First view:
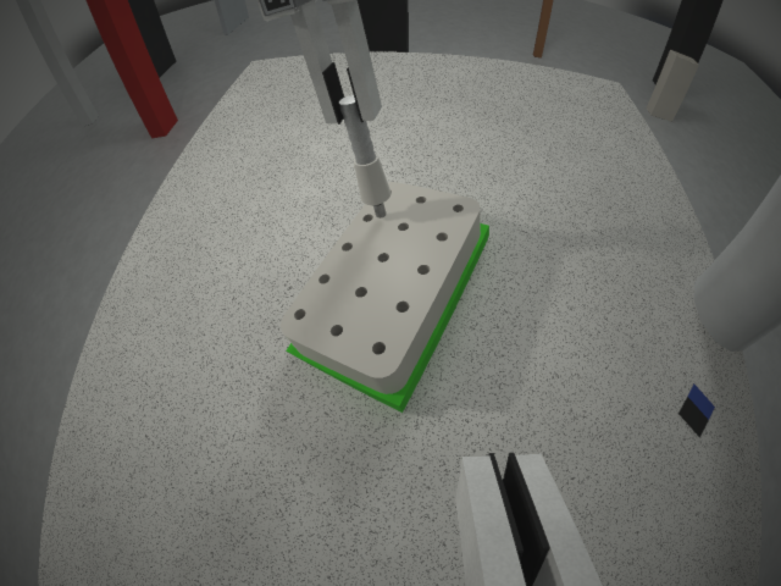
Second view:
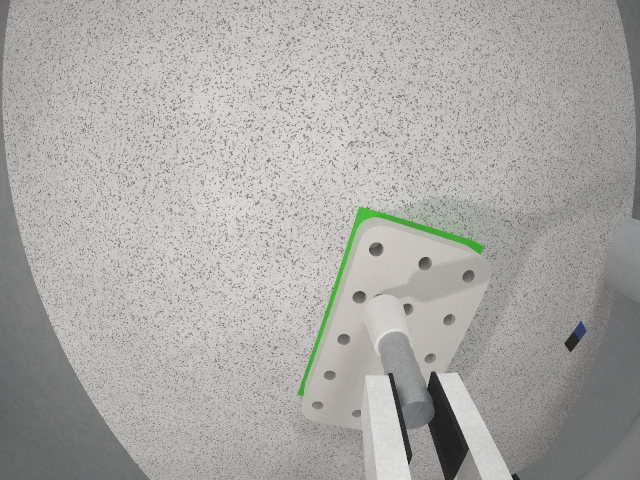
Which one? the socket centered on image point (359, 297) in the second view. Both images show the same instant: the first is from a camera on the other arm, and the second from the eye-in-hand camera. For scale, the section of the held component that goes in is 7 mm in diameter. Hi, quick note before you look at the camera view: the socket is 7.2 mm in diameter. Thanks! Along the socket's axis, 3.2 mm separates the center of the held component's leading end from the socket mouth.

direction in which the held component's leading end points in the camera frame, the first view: [0.18, 0.58, 0.79]

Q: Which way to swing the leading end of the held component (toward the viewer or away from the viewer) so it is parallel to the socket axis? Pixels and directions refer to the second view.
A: toward
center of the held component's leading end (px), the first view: (381, 214)
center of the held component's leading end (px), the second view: (379, 299)
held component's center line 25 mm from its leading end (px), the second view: (386, 322)
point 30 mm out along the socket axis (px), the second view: (364, 326)
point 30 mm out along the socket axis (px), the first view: (356, 183)
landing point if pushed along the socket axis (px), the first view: (382, 218)
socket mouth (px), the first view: (367, 218)
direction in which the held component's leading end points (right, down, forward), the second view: [0.05, -0.21, 0.98]
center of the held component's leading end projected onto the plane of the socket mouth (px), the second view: (378, 297)
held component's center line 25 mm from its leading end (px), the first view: (373, 184)

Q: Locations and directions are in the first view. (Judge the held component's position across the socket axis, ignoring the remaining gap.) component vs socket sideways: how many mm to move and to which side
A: 9 mm, left
